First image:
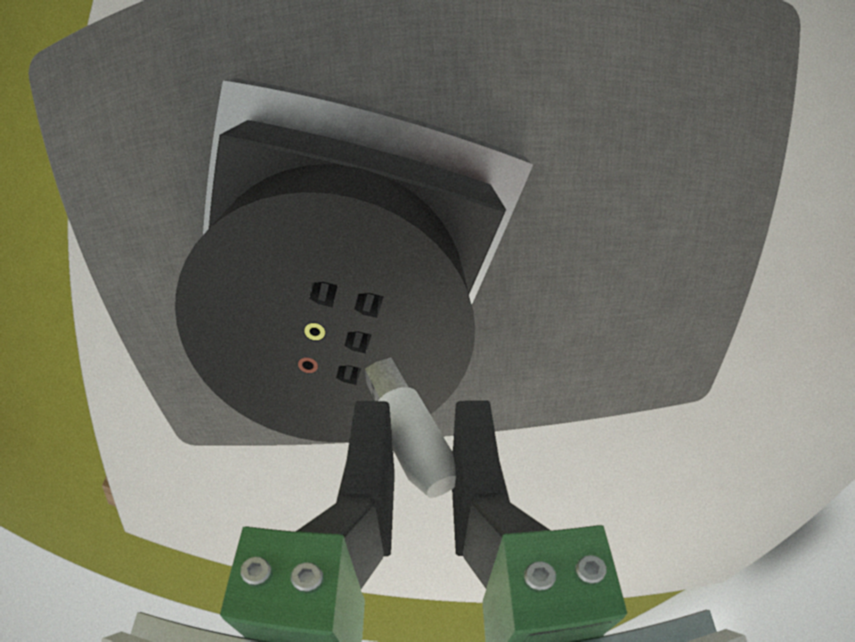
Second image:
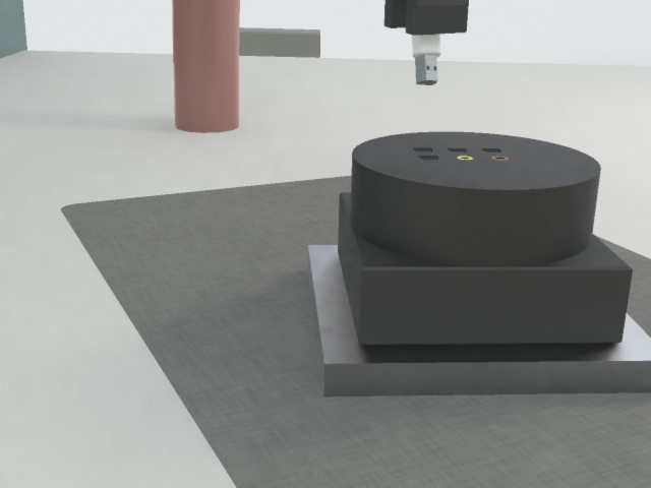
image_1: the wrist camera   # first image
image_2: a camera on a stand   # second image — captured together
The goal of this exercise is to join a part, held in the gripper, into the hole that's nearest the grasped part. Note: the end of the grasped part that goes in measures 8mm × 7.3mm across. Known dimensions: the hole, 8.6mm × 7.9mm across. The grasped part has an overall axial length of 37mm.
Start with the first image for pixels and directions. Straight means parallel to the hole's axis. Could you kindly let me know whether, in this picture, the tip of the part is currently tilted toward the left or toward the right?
The tip is tilted toward the left.
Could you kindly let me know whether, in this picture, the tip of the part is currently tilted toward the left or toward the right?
The tip is tilted toward the left.
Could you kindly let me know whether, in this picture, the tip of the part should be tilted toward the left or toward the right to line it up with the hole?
The tip should be tilted toward the right.
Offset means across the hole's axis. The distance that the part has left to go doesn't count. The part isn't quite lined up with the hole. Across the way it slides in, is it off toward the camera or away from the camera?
away
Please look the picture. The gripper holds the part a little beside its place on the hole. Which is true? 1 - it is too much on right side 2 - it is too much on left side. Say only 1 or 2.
1
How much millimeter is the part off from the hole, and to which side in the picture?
4.4 mm to the right
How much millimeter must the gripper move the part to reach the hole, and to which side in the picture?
4.4 mm to the left
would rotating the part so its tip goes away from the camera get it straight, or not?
yes
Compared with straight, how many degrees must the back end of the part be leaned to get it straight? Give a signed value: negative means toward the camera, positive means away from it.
-3°
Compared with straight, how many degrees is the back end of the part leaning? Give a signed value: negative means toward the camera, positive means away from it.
+3°
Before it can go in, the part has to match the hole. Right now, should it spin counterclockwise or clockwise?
clockwise
